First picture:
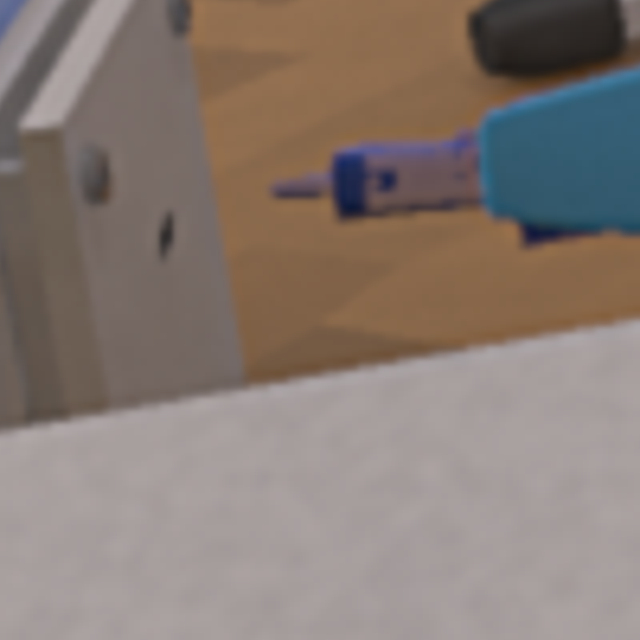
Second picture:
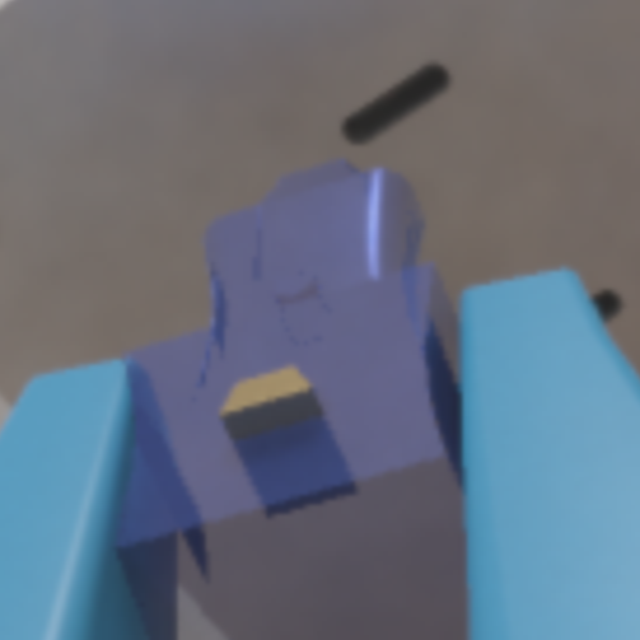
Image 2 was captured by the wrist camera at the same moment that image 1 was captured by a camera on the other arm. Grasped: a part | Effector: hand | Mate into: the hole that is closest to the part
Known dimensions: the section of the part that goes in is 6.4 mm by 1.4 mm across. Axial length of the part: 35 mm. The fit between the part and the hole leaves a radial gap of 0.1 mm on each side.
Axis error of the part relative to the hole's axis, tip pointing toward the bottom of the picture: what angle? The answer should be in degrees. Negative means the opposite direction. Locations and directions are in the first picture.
-2

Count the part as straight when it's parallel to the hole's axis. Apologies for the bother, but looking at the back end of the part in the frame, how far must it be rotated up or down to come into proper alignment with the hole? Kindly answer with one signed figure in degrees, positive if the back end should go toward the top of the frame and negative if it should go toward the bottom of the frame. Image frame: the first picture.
+2°

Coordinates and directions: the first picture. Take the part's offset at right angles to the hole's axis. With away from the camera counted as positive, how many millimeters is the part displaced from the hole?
-5.1 mm

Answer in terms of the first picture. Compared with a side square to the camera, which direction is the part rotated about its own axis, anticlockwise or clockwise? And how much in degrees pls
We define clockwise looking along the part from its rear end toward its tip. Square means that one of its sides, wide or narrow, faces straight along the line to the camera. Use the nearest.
Unclear from this view: probably between 17° clockwise and 19° anticlockwise. A closer look or another angle would help.

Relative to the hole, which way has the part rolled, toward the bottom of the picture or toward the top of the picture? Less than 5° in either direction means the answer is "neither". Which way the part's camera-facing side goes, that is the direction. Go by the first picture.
up

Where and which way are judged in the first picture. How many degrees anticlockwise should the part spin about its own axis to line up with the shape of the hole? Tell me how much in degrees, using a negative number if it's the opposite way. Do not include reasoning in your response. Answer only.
15

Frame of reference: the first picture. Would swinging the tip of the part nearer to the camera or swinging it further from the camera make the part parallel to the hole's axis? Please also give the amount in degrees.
nearer, 6°

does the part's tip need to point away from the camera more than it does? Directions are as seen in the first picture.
no

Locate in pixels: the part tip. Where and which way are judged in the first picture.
(275, 189)

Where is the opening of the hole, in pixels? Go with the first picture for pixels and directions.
(166, 235)

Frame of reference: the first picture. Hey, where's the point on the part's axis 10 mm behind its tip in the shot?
(402, 179)

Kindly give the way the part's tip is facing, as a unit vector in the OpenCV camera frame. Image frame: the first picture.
[-0.97, 0.10, 0.20]

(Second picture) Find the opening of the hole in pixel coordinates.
(396, 104)

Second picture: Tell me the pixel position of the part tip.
(314, 173)

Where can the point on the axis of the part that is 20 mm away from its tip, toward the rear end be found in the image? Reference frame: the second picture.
(313, 388)

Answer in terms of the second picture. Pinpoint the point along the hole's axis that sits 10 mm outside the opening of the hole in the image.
(416, 185)

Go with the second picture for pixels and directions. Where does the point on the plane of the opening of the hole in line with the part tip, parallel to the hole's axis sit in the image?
(299, 94)

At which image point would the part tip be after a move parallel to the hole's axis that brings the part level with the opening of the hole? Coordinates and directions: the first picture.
(150, 204)

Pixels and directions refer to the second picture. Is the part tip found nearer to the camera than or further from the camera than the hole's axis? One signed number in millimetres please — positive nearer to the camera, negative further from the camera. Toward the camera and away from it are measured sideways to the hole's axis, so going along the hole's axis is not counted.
2.0

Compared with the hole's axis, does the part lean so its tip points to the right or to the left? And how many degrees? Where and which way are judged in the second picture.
right, 6°

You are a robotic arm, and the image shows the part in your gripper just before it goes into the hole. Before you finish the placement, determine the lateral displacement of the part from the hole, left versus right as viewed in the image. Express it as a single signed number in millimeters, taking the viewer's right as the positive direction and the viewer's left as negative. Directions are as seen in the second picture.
-5.4 mm

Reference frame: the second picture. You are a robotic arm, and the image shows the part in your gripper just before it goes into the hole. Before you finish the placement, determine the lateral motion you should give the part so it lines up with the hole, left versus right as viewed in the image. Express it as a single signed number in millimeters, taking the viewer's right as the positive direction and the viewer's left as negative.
+5.4 mm
